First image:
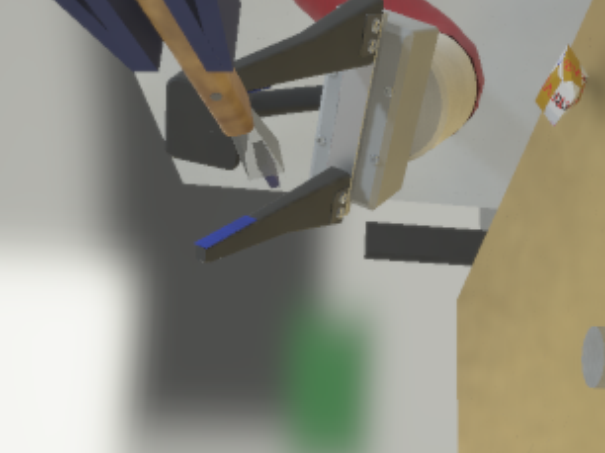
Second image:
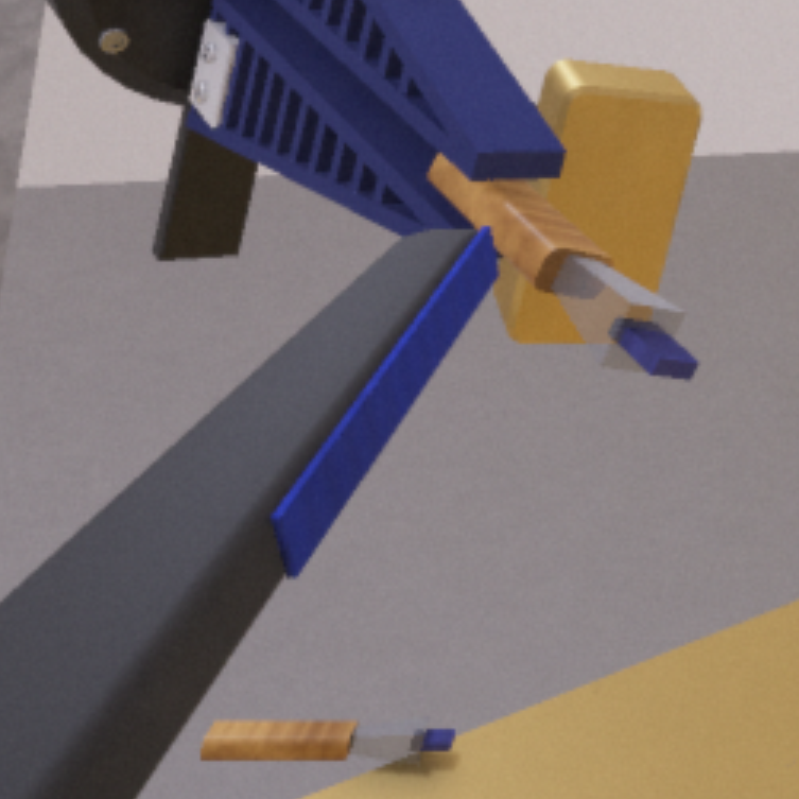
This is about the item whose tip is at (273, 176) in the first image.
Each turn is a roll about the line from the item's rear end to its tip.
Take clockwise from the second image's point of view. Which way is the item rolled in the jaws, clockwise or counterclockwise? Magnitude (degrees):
15.1° clockwise
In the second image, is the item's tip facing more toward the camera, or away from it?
Toward
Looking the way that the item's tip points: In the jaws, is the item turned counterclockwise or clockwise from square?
Counterclockwise
